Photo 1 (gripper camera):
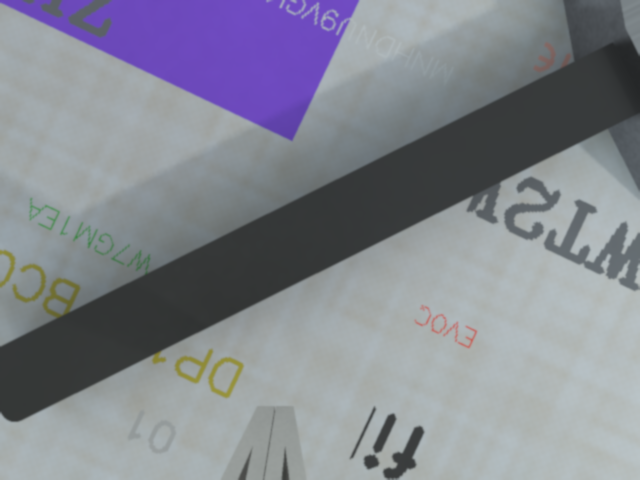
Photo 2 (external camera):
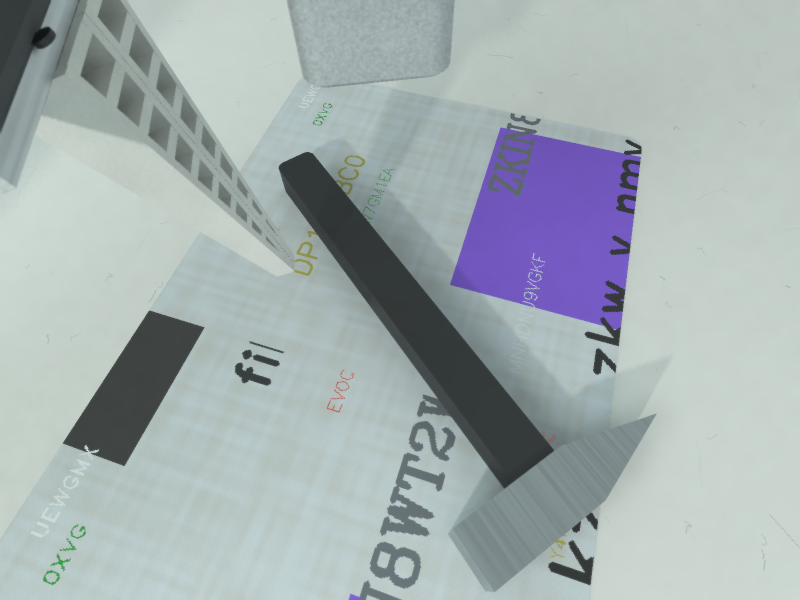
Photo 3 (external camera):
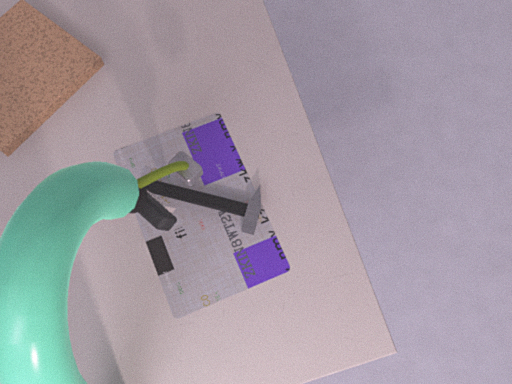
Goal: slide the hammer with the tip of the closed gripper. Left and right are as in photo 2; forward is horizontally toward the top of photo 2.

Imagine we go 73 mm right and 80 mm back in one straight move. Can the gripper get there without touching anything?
Yes
